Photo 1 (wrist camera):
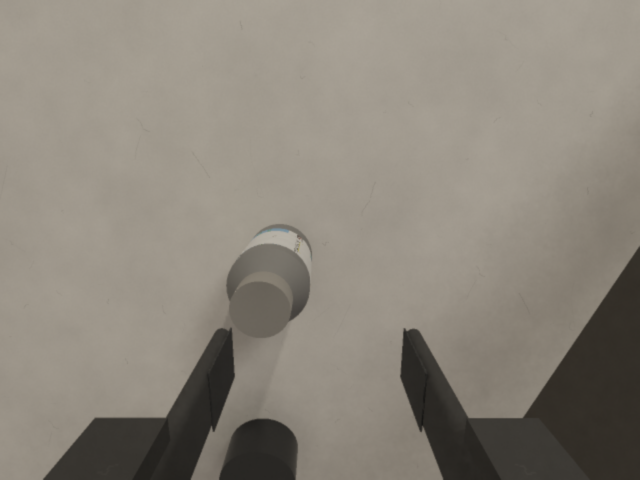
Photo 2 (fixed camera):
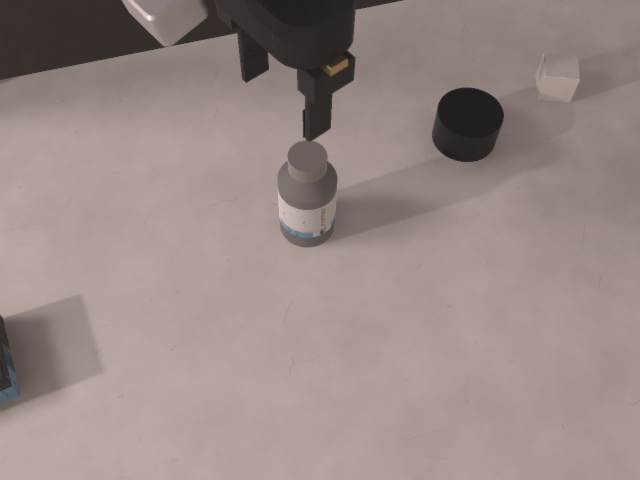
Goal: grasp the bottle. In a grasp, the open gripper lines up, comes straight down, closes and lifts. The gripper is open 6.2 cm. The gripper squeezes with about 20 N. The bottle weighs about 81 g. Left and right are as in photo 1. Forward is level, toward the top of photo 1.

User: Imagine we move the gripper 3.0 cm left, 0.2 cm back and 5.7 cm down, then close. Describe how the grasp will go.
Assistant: It's held firmly, and lifts cleanly.
